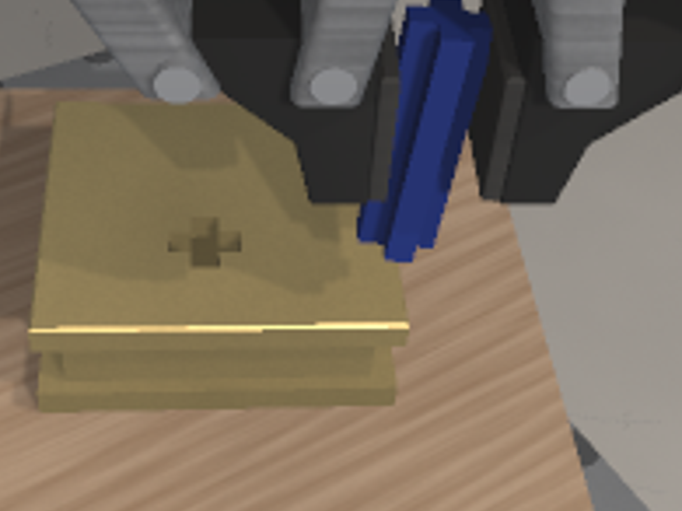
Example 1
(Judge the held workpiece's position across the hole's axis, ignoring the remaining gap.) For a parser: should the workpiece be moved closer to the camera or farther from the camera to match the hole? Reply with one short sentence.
It should be moved farther from the camera.

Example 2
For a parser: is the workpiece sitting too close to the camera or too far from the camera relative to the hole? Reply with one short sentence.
It is too close to the camera.

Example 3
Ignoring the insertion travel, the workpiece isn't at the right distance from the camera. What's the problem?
It's too close to the camera.

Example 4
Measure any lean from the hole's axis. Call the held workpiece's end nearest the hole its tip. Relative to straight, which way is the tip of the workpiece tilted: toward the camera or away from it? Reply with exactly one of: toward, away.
toward

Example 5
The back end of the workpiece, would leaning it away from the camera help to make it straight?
No

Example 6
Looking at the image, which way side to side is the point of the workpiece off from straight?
Left

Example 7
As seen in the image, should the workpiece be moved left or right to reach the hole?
Left

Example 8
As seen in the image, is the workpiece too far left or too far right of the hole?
Too far right

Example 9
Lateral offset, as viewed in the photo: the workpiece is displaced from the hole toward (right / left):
Right
